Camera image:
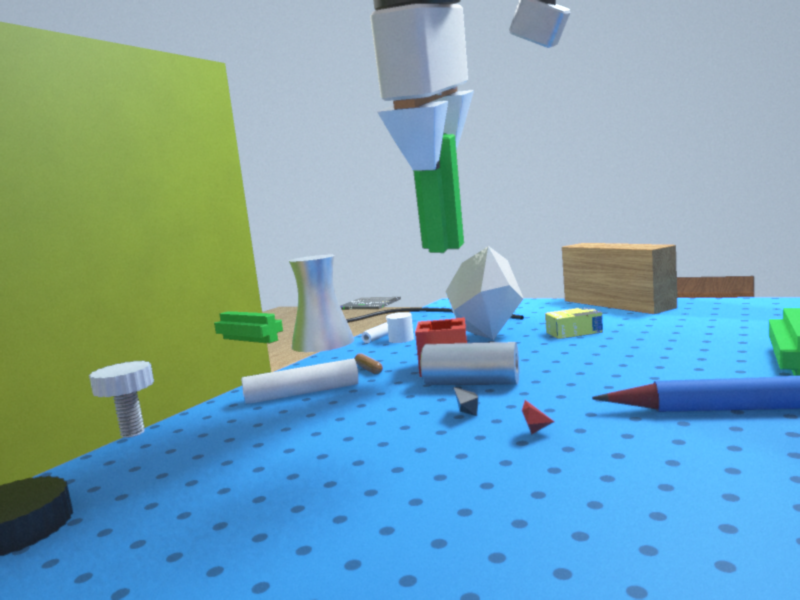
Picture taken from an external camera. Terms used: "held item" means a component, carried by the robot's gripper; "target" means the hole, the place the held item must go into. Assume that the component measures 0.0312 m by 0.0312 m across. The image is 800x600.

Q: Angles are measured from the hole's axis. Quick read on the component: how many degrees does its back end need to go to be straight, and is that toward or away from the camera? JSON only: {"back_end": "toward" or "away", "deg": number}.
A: {"back_end": "away", "deg": 14}

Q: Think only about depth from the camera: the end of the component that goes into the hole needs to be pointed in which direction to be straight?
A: Toward the camera

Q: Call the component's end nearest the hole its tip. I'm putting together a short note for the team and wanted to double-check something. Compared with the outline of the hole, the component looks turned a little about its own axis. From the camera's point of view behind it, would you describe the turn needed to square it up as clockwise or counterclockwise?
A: Counterclockwise

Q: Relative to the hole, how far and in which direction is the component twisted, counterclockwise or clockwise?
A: It's twisted 19° clockwise.

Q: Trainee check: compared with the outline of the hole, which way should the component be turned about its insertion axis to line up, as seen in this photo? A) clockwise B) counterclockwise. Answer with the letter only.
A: B

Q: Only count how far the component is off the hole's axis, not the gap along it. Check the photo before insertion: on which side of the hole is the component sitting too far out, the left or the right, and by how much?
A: The right, 8 mm

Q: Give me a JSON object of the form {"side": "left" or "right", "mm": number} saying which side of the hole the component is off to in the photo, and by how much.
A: {"side": "right", "mm": 8}

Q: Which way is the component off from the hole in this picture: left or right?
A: right
